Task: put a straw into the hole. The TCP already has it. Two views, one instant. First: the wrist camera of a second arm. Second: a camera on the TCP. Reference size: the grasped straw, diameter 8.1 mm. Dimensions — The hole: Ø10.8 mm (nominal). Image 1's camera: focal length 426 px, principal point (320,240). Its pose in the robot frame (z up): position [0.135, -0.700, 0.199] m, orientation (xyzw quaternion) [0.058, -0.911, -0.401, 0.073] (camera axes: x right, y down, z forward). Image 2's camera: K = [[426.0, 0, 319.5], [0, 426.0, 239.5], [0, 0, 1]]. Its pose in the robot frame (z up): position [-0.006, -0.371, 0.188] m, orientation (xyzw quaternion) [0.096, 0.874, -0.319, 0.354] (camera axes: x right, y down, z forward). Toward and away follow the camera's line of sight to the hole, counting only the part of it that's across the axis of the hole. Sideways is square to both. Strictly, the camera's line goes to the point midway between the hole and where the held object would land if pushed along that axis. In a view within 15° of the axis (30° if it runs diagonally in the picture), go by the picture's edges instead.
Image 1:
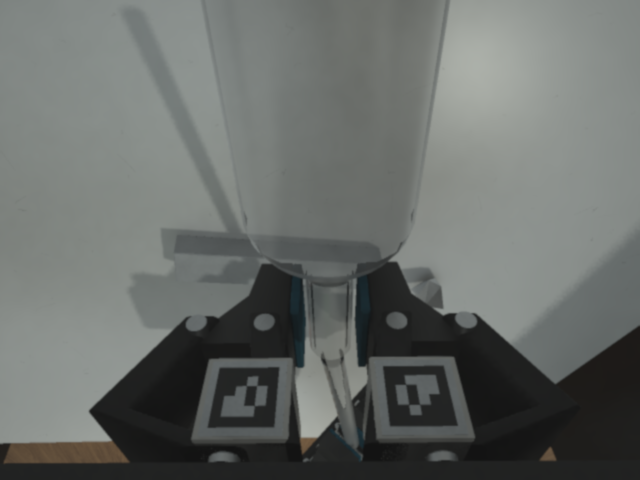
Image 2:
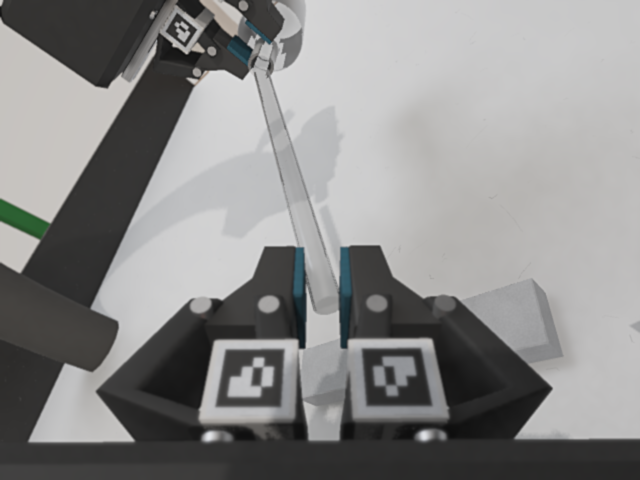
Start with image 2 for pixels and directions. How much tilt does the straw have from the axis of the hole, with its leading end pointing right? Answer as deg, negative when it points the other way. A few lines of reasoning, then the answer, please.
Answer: Leading end at (261,74)
50 mm back along its center line: (275,123)
If it were straight, that would be at (249,115)
The difference has a component of 27.8 px right
At about 2.46 px/mm, that's 27.8 / 2.46 = 11.3 mm
Its rear end leans asin(11.3 / 50) = 13° that way, so its leading end points left
So: -13
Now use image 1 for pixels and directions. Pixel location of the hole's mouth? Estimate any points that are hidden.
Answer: (330,341)
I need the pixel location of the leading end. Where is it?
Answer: (332,356)
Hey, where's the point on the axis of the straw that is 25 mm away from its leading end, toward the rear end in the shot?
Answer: (337,379)
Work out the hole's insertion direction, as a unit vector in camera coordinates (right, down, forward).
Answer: [-0.03, -0.74, -0.67]
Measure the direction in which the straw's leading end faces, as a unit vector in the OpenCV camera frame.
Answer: [-0.11, -0.58, -0.81]
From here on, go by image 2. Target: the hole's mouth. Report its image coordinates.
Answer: (261,66)
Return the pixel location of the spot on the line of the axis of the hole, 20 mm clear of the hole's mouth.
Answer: (256,79)
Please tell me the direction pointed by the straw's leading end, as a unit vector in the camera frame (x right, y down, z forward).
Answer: [-0.21, -0.68, 0.70]
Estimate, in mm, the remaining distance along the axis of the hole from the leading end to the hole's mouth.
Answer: 11.1 mm
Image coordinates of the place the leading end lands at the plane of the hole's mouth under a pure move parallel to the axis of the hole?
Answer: (264,67)
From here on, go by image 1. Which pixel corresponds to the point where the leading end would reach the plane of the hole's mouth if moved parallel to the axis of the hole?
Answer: (332,337)
